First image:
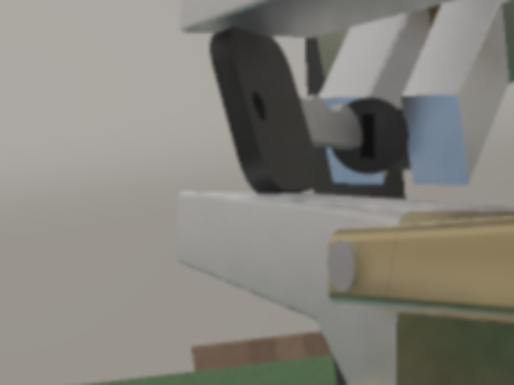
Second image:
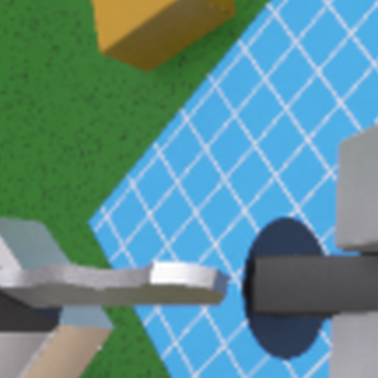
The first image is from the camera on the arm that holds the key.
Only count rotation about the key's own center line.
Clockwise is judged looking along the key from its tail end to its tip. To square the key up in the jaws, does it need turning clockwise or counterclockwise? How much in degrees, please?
Clockwise, 16.7°
